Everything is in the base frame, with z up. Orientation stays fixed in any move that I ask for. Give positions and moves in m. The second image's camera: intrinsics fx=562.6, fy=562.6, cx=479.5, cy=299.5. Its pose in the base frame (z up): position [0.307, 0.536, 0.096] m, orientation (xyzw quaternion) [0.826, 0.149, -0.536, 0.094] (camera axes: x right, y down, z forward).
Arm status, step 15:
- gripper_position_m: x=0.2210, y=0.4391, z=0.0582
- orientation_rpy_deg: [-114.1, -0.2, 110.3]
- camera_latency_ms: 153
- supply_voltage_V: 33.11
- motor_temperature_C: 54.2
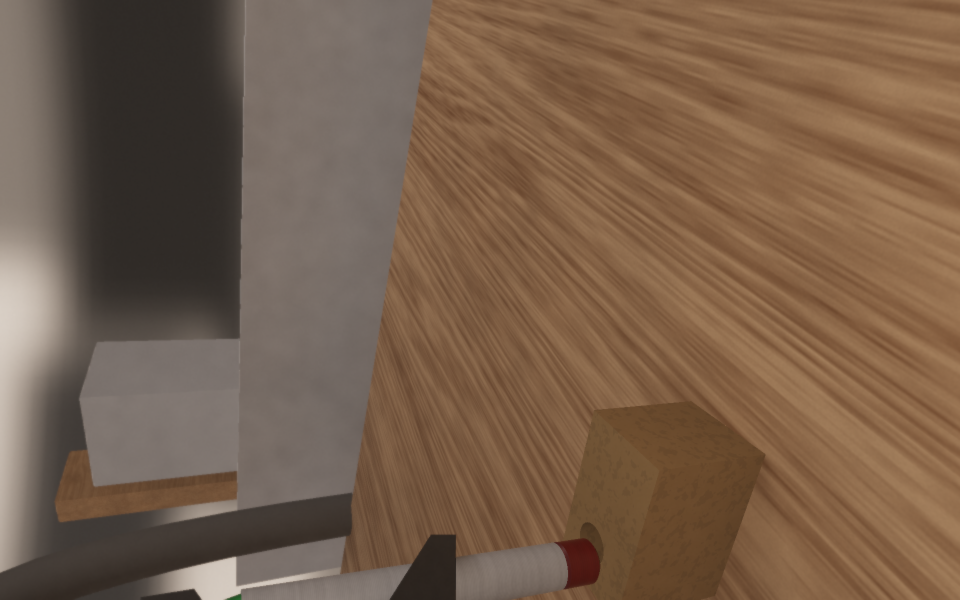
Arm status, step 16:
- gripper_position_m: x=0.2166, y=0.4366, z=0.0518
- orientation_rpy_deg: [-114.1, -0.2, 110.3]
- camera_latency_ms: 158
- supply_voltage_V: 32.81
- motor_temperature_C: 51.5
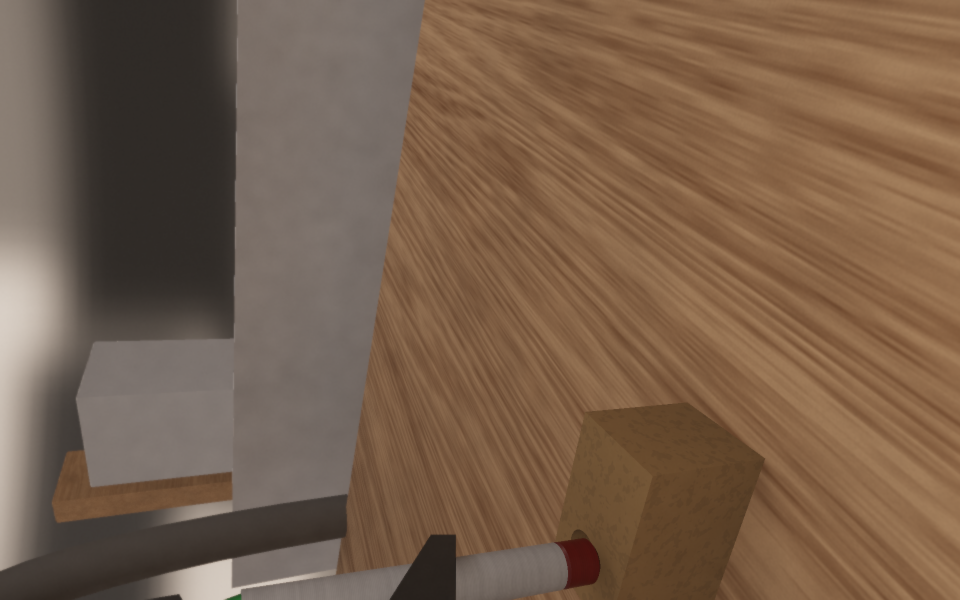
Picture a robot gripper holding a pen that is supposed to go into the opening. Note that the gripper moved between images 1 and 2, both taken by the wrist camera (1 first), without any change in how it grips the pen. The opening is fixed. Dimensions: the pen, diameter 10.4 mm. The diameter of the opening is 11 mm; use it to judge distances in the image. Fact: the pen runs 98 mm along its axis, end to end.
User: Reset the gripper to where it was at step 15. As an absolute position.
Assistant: x=0.2210, y=0.4391, z=0.0582

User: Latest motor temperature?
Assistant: 51.5 C
